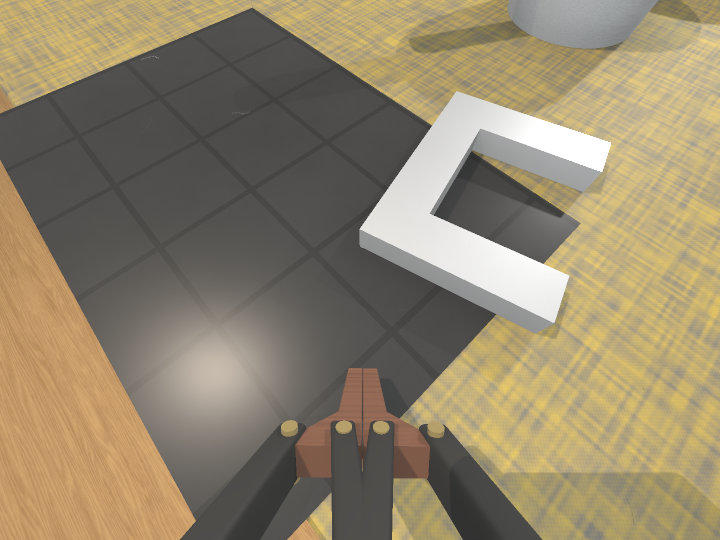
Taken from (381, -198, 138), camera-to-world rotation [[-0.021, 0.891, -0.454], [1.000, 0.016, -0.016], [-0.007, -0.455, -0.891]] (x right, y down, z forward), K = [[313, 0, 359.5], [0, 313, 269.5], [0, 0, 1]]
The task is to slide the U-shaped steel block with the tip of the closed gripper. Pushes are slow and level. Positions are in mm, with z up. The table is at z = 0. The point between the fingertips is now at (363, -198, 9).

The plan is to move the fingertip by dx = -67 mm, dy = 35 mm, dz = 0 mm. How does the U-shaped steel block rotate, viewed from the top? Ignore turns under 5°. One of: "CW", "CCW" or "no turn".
no turn

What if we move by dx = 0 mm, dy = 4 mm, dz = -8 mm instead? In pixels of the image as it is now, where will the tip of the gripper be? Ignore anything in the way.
(371, 383)

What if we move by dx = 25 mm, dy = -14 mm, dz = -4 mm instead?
(322, 453)
